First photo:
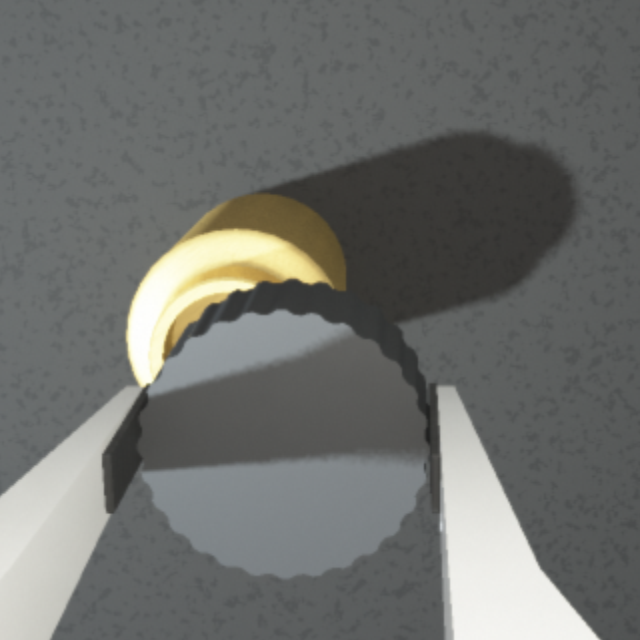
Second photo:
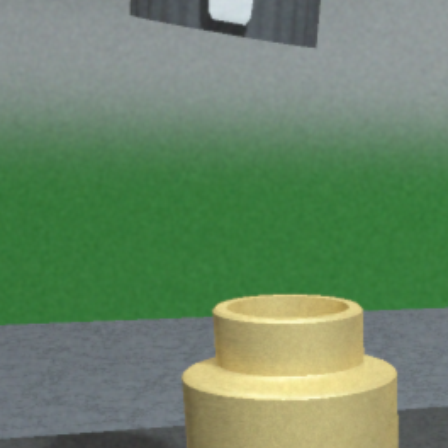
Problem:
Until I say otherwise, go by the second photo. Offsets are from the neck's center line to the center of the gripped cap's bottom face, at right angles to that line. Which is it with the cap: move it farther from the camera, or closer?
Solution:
Move it closer to the camera, 19 mm.
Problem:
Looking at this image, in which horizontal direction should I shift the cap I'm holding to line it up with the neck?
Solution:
To the right.
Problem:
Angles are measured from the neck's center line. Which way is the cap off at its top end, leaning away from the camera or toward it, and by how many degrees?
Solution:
Toward the camera, 3°
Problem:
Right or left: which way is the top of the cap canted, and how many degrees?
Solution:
Right, 7 degrees
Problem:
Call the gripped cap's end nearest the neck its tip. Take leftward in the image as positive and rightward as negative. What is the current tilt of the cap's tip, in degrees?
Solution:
7°
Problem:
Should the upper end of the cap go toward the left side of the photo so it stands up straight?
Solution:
Yes
